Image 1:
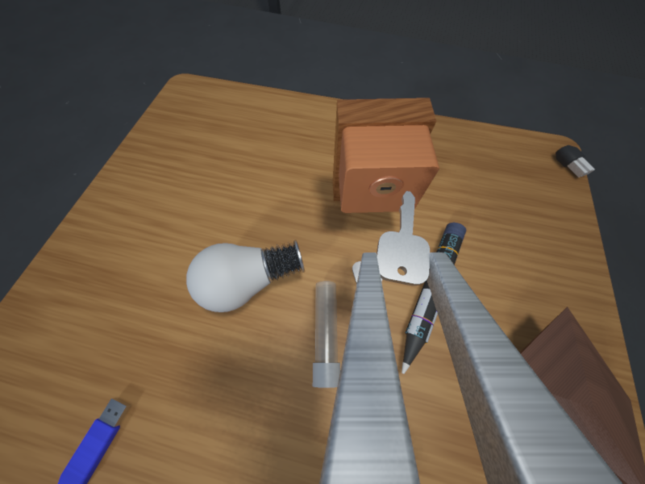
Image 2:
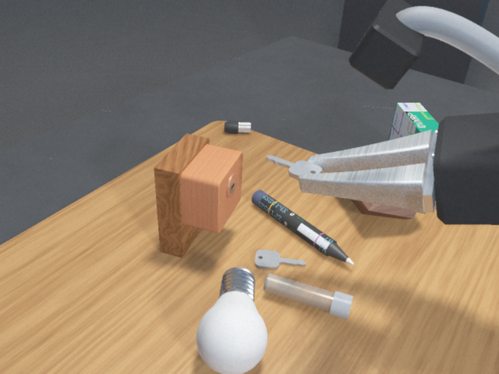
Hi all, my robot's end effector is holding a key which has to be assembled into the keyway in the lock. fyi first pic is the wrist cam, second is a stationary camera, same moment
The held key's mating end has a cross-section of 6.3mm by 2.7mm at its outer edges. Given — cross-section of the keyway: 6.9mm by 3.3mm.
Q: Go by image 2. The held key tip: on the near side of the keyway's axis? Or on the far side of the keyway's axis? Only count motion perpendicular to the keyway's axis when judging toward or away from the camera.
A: near side
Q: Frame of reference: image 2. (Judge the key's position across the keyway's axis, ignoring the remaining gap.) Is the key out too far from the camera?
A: No
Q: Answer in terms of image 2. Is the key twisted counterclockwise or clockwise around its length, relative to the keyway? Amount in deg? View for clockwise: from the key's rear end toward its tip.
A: Unclear from this view: probably between 18° clockwise and 13° counterclockwise. A closer look or another angle would help.
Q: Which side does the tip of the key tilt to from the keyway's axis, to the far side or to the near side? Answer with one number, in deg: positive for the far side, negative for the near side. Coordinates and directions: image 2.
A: 11
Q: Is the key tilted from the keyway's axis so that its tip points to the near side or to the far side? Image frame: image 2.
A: far side
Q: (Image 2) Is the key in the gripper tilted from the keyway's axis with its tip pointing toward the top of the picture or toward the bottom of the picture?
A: up
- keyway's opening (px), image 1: (385, 188)
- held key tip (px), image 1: (407, 193)
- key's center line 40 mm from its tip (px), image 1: (400, 274)
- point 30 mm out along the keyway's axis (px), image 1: (392, 231)
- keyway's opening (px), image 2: (232, 186)
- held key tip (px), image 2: (266, 157)
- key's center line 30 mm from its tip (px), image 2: (301, 170)
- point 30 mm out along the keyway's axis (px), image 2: (267, 194)
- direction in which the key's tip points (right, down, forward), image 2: [-0.84, -0.34, 0.42]
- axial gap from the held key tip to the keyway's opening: 27.0 mm
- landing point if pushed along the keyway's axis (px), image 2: (233, 150)
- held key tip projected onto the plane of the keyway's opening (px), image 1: (398, 149)
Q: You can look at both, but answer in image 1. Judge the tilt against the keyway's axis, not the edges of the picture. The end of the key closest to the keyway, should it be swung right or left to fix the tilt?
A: It should be swung left.
